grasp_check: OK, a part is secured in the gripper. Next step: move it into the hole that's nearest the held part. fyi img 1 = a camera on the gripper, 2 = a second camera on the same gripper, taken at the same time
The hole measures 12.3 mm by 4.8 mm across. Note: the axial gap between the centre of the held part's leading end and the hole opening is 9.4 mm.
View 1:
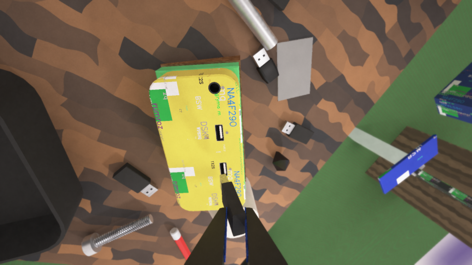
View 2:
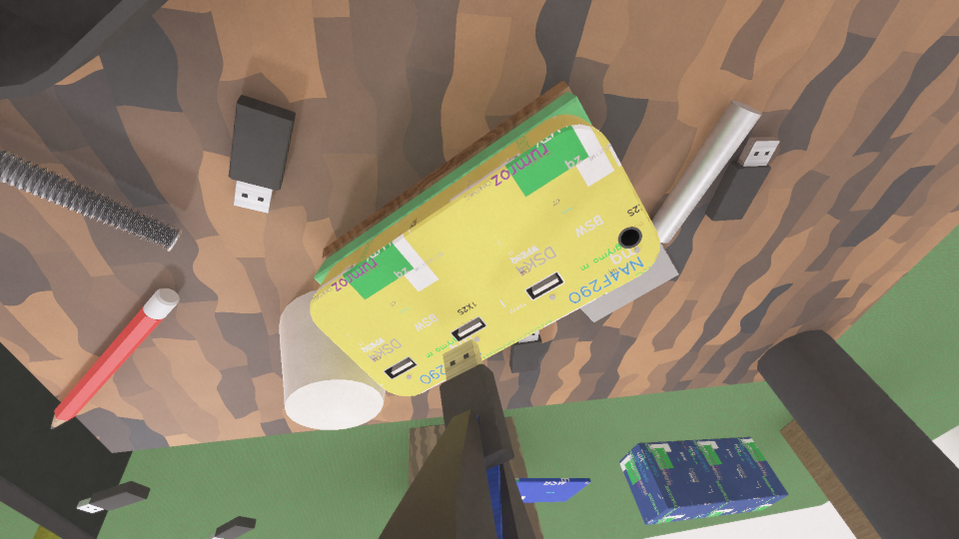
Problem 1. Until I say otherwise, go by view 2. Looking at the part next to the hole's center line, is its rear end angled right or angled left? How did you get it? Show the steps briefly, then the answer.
Tip at x=460, y=349
20 mm back along its center line: x=470, y=400
If it were straight, that would be at x=457, y=391
The difference has a component of 12.7 px right
At about 3.3 px/mm, that's 12.7 / 3.3 = 3.8 mm
Its rear end leans asin(3.8 / 20) = 11° that way, so its tip points left
=> right
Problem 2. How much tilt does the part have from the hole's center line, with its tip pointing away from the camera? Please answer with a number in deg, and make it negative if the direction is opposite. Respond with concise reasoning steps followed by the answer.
Tip at x=460, y=349
20 mm back along its center line: x=470, y=400
If it were straight, that would be at x=457, y=391
The difference has a component of 10.2 px farther from the camera
At about 2.45 px/mm, that's 10.2 / 2.45 = 4.2 mm
Its rear end leans asin(4.2 / 20) = 12° that way, so its tip points closer to the camera
=> -12
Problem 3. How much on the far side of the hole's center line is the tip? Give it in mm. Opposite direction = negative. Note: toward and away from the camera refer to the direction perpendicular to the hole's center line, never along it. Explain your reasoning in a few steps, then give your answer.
View 2: tip at x=460, y=349, hole at x=468, y=329
View 1: tip at x=222, y=180, hole at x=223, y=169
Let g be the gap along the axis, d the offset away from view 2's camera, and s the offset to the right in view 2
s ≈ -2.6 mm
In view 2 it looks 6.8 mm out along the axis: 0.59 g + 0.81 d + 0.01 s = 6.8
In view 1 it looks 0.2 mm across the axis (right is positive): 0.88 d + 0.48 s = 0.2
Solving: g = 9.3 mm, d = 1.6 mm
=> 1.6
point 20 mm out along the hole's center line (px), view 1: x=222, y=187
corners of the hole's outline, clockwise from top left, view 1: x=219, y=163, x=226, y=162, x=227, y=175, x=221, y=175
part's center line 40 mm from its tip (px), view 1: x=239, y=224
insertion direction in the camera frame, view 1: [0.00, -0.47, 0.88]
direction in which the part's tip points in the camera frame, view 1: [-0.28, -0.41, 0.87]
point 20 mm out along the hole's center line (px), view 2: x=467, y=366
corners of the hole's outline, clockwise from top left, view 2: x=450, y=332, x=478, y=316, x=486, y=325, x=458, y=341
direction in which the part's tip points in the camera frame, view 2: [-0.19, -0.64, 0.74]
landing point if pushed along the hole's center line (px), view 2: x=461, y=332
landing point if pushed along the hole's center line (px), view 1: x=223, y=172
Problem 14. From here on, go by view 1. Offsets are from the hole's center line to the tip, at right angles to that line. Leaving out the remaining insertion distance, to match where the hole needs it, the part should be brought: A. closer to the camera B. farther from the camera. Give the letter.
A
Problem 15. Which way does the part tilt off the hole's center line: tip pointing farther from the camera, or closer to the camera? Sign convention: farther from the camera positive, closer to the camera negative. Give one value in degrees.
4
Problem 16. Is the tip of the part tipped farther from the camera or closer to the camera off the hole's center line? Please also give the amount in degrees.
farther, 4°
